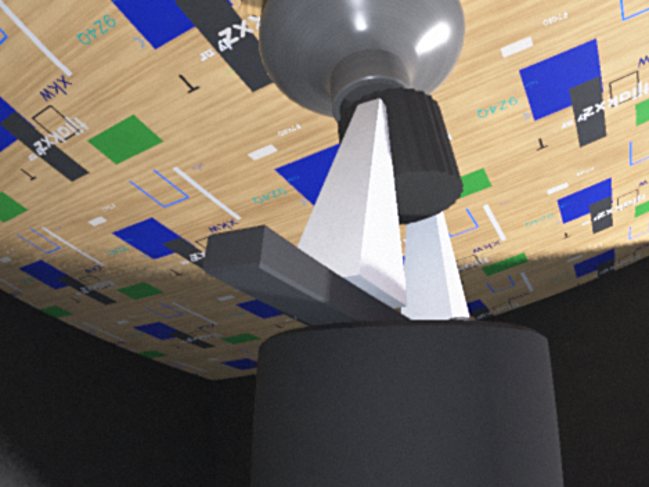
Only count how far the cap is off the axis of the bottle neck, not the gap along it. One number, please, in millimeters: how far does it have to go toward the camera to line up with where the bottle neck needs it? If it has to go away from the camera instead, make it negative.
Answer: +1 mm

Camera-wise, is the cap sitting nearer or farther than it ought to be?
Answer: farther

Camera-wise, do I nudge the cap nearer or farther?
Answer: nearer

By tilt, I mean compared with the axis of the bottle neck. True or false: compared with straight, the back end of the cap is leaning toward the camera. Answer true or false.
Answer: false

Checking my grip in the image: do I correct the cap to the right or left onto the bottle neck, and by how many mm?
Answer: Left, 4 mm

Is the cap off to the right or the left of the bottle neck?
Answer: It's off to the right.

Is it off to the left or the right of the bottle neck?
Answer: right
